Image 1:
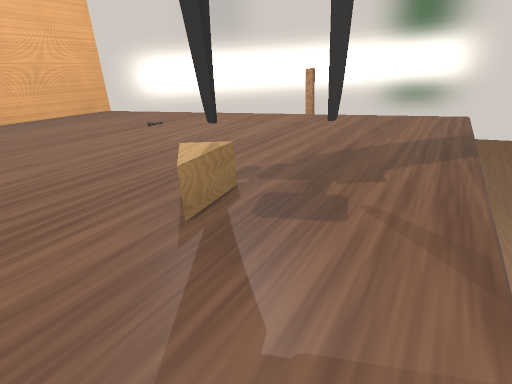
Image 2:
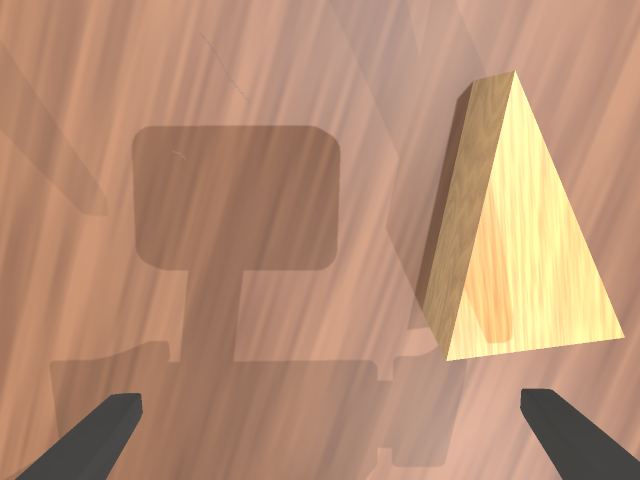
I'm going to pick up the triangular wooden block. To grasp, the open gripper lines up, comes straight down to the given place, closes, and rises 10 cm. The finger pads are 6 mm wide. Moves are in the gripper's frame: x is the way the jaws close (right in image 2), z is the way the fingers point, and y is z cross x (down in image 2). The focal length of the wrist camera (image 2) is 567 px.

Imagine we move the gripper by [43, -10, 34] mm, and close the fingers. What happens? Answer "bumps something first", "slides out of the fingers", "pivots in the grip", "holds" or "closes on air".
holds
